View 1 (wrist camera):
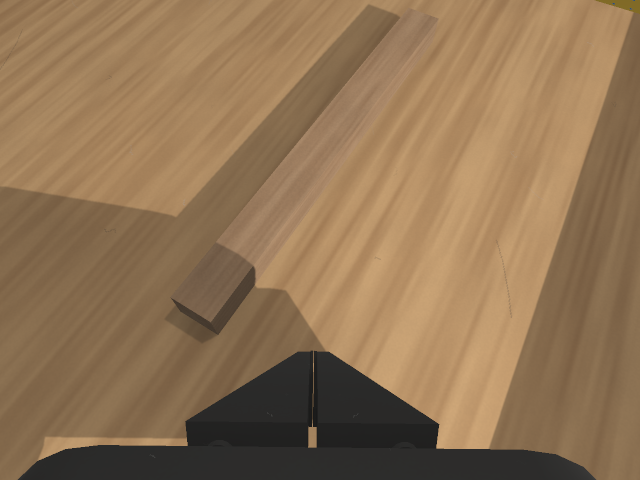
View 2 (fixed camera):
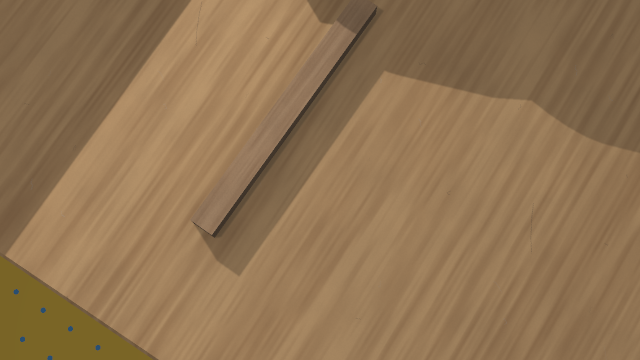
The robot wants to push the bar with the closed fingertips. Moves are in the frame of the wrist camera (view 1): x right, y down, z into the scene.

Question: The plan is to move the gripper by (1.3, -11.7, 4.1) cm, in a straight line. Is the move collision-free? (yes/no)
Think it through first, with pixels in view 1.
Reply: Path of the gripper's tip: (313, 359) to (346, 42)
Height above the table: 0.8 cm to 3.0 cm
Nothing is in the way.
Answer: yes
